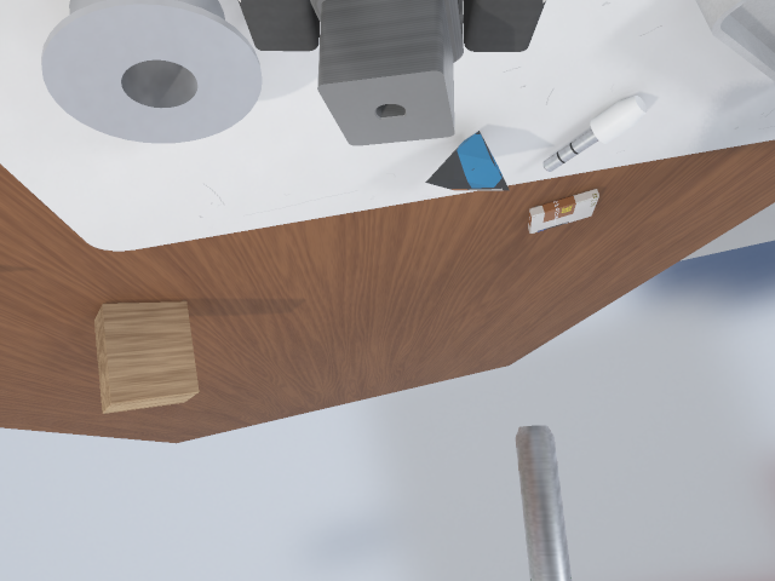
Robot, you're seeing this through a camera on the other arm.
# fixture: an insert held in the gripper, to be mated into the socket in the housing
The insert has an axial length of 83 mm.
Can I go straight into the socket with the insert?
No. Swing the insert's tail end 3 degrees left and 3 degrees away from the camera, pivoting on its tip. Shift the insert 15.1 mm left and 8.2 mm away from the camera. Then push it straight in.
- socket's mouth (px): (390, 113)
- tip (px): (533, 426)
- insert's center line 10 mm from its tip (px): (546, 539)
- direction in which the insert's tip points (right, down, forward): [-0.04, -0.96, 0.29]
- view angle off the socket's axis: 59 degrees
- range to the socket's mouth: 7.5 cm
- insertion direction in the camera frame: [0.01, -0.97, 0.23]
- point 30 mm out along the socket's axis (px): (388, 341)
